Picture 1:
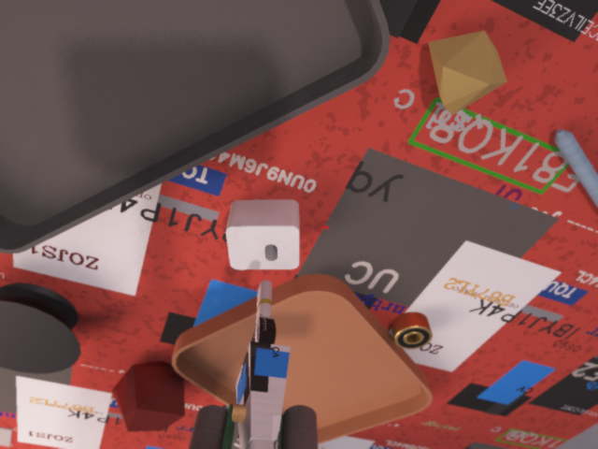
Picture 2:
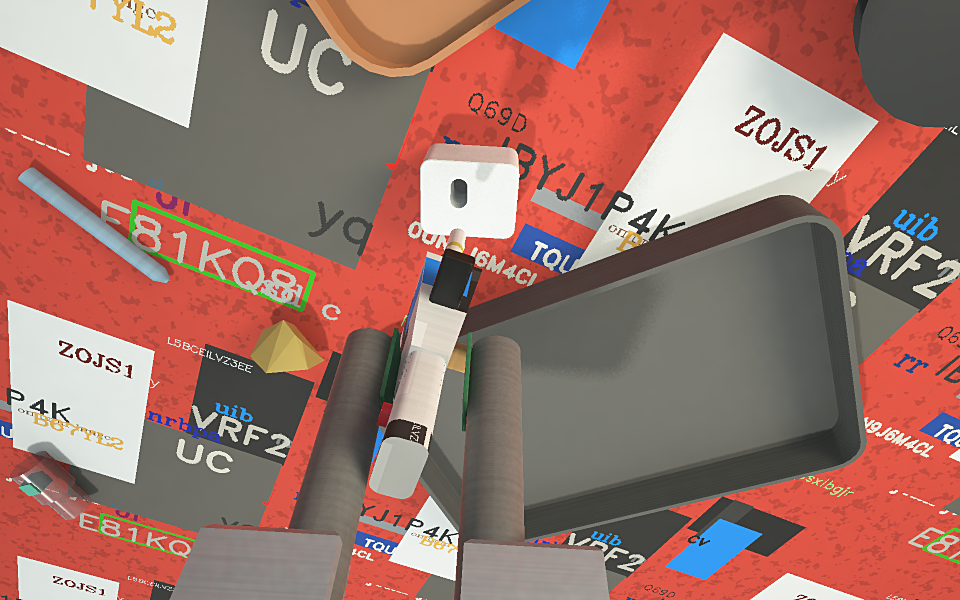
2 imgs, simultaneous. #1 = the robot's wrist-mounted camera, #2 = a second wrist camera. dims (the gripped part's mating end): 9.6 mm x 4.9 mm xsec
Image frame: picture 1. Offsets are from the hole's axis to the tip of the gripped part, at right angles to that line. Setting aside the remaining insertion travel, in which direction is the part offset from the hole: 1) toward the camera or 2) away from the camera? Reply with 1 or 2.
1
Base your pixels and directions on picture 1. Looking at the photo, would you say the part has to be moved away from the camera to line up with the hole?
Yes
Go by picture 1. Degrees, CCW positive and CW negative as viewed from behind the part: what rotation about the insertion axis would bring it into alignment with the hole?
16°
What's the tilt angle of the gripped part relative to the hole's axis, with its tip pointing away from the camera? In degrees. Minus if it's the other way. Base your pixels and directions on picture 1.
0
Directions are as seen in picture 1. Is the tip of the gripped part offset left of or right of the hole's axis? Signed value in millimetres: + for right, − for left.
-1.9
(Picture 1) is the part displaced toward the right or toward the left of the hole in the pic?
toward the left
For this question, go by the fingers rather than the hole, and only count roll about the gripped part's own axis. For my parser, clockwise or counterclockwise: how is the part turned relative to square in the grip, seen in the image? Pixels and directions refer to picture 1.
clockwise
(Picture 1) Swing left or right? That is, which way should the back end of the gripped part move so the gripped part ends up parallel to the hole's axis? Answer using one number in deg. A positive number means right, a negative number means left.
-1
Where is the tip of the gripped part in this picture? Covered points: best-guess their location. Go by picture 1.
(264, 287)
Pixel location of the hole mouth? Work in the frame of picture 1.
(271, 252)
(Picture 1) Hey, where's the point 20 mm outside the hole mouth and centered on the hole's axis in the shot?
(269, 283)
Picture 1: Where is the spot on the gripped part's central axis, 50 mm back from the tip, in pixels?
(260, 402)
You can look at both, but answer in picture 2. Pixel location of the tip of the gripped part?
(455, 241)
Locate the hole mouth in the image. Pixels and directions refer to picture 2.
(458, 193)
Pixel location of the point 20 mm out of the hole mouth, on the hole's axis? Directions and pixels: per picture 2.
(453, 215)
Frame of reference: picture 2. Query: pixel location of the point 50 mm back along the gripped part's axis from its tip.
(431, 336)
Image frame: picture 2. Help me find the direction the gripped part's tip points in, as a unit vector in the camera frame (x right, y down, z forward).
[0.07, -0.52, 0.85]
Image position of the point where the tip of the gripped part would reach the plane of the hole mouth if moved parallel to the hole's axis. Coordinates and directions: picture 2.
(462, 208)
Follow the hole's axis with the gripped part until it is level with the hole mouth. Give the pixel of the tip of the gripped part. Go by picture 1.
(267, 244)
